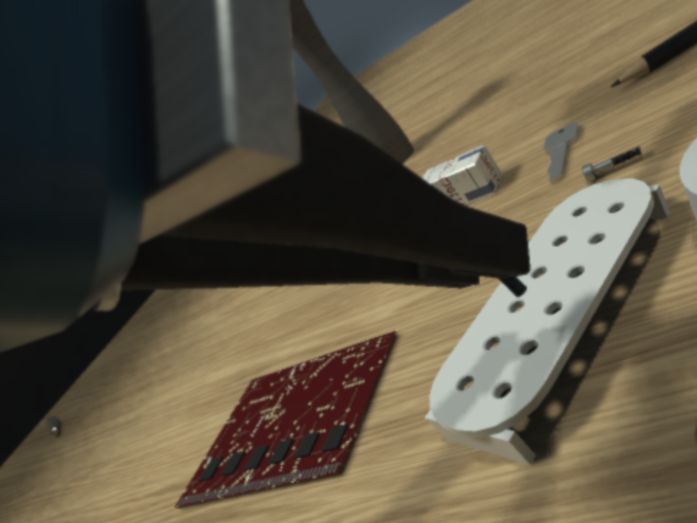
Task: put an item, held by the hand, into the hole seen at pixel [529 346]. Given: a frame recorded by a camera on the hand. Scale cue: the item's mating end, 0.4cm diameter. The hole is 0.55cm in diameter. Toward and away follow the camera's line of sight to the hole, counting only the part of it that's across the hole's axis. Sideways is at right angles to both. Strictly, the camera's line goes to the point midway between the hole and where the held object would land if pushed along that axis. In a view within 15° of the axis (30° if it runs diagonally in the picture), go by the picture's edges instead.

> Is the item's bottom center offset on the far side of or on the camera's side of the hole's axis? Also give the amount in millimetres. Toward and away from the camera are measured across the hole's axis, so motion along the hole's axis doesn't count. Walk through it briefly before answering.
Bottom at [521, 291], hole at [529, 346]
Gap along the axis ≈ 17.8 mm
Pushed straight in, it lands at [552, 336]
Its miss has a component of 5.9 px towards the camera
Scale that way ≈ 2.17 px/mm
Offset = 5.9 / 2.17 = 2.7 mm
Answer: Camera's side, 2.7 mm
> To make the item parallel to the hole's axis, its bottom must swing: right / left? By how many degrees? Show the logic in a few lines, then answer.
Bottom at [521, 291]
10 mm back along its center line: [496, 266]
If it were straight, that would be at [502, 263]
The difference has a component of 6.1 px left
At about 4.01 px/mm, that's 6.1 / 4.01 = 1.5 mm
Its top leans asin(1.5 / 10) = 9° that way, so its bottom points right
Answer: Left, 9°
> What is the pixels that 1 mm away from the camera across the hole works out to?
2.1
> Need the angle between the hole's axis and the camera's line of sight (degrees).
53°
